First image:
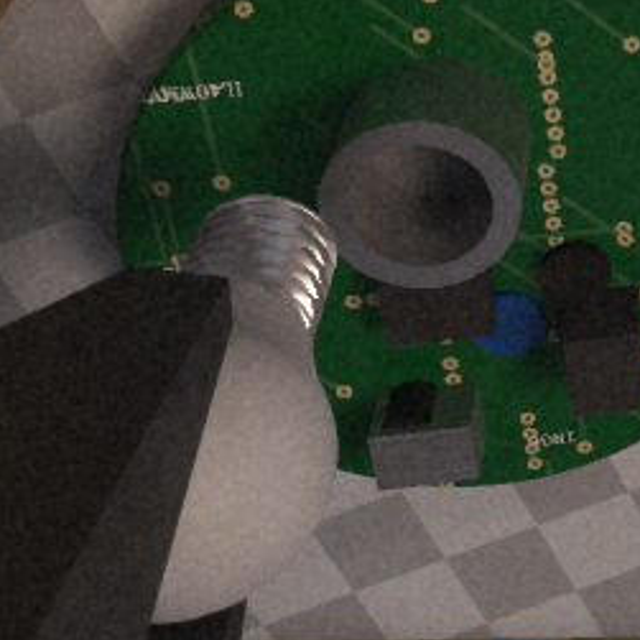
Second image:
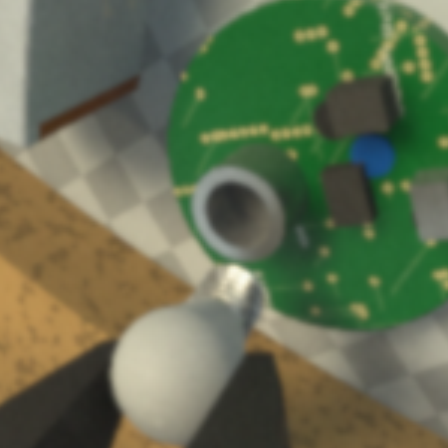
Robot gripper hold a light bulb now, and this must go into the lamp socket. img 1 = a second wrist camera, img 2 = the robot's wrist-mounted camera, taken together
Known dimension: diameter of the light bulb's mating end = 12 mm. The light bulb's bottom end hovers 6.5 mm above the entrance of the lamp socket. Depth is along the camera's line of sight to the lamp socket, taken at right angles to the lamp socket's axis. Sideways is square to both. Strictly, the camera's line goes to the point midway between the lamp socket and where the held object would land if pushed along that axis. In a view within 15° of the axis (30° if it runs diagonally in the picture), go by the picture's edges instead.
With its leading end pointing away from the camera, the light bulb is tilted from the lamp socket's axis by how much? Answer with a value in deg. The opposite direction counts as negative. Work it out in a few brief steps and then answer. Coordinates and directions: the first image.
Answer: Leading end at (268, 246)
10 mm back along its center line: (238, 324)
If it were straight, that would be at (238, 316)
The difference has a component of 7.8 px away from the camera
At about 10.28 px/mm, that's 7.8 / 10.28 = 0.8 mm
Its back end leans asin(0.8 / 10) = 5° that way, so its leading end points toward the camera
=> -5
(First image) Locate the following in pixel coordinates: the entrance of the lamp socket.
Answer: (420, 207)
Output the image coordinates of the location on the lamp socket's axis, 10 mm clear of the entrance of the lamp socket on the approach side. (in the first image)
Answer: (404, 269)
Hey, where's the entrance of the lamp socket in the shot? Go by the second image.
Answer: (237, 215)
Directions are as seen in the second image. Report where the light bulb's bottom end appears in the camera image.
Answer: (234, 292)
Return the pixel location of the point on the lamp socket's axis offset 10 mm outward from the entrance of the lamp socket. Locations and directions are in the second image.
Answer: (212, 240)
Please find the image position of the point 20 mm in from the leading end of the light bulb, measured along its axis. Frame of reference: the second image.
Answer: (192, 357)
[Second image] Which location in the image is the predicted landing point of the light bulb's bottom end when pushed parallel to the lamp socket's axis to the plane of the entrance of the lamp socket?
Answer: (248, 275)
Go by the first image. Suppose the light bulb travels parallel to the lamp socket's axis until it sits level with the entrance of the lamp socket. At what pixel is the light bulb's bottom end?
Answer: (285, 206)
